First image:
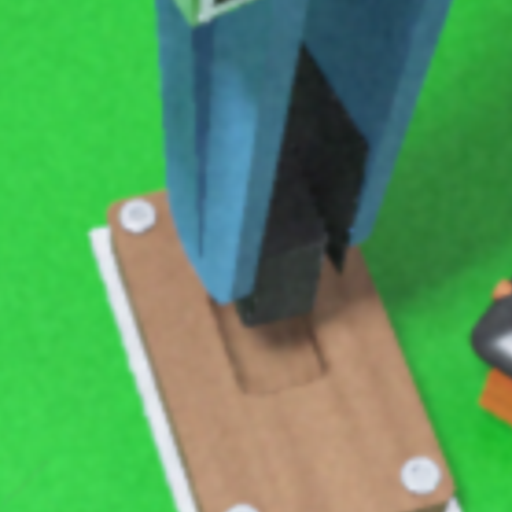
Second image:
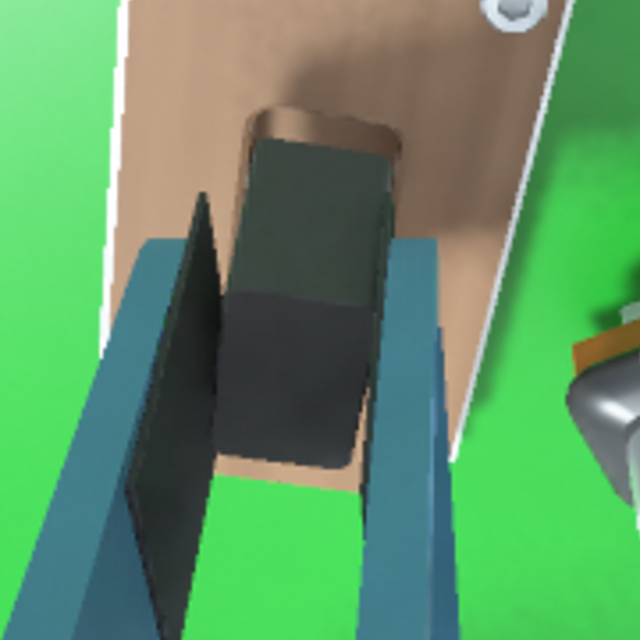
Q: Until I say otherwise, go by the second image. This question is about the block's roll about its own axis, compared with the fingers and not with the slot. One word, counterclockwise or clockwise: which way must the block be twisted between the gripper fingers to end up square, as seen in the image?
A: counterclockwise

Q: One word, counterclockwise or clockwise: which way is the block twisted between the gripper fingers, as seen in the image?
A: clockwise

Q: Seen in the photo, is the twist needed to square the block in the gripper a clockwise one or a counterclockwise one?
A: It's a counterclockwise twist.

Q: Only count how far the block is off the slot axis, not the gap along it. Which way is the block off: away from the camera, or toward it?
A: toward

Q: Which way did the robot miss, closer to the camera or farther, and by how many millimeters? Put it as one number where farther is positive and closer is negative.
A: -5.6 mm

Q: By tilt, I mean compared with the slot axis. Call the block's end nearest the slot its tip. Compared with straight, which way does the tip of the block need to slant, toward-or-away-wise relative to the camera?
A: Away from the camera
